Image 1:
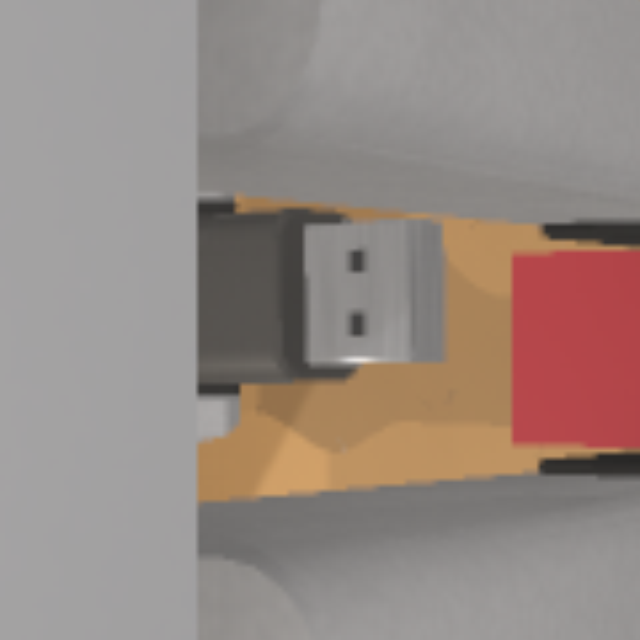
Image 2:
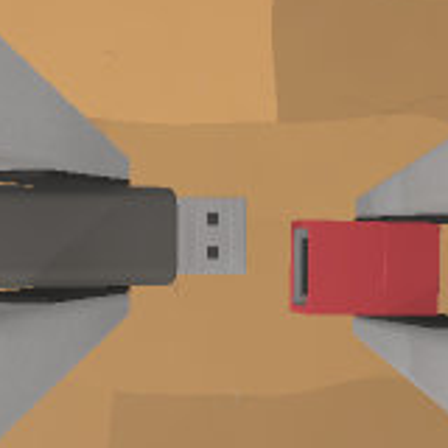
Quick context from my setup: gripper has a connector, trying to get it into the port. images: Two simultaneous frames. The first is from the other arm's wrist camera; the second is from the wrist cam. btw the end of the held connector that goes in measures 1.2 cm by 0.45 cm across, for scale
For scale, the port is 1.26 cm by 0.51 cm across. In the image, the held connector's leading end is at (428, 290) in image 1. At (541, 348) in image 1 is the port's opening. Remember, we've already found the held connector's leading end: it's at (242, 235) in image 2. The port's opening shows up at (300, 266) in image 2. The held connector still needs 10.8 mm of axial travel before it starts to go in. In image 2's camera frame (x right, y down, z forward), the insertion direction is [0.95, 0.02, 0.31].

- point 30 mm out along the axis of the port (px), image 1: (263, 347)
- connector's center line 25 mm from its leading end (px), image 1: (218, 300)
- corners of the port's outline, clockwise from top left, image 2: (294, 228), (308, 228), (307, 306), (293, 304)
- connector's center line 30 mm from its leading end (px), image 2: (53, 236)
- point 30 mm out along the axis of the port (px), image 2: (123, 264)
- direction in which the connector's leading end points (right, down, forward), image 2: [0.97, -0.01, 0.25]
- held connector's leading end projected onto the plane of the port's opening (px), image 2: (303, 237)
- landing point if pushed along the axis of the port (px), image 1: (534, 289)
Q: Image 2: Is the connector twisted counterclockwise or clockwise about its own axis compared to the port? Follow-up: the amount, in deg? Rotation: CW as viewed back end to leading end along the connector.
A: 0°
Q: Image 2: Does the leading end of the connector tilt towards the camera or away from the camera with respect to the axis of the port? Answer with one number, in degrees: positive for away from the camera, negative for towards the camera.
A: -3
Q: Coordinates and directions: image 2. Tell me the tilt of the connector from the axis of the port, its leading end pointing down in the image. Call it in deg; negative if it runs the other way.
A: -1
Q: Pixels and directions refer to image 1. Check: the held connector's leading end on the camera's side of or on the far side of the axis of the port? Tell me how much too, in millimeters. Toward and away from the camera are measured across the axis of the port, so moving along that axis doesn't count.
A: camera's side, 1 mm
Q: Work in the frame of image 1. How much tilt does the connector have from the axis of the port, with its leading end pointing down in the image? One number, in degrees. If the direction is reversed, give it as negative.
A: -1
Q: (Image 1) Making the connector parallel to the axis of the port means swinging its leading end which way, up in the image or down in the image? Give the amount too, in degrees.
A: down, 1°
